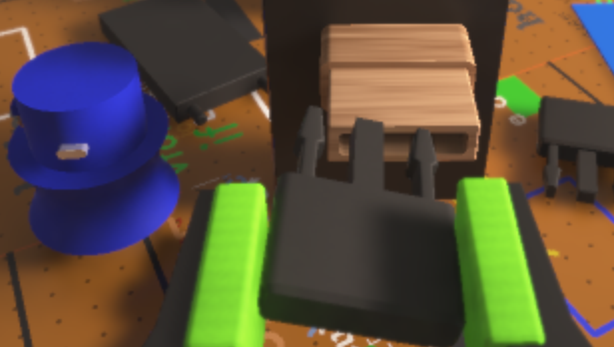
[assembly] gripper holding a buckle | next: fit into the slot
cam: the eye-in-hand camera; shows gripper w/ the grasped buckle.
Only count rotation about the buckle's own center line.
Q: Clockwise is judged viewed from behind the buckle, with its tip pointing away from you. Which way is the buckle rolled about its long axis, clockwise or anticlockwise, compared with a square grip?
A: clockwise
